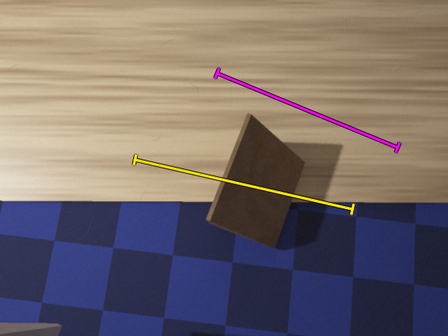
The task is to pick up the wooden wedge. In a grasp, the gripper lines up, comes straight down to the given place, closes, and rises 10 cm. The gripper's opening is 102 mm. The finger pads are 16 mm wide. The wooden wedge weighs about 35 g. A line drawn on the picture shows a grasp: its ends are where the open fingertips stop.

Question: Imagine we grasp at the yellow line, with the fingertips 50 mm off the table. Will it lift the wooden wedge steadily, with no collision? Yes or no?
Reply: No
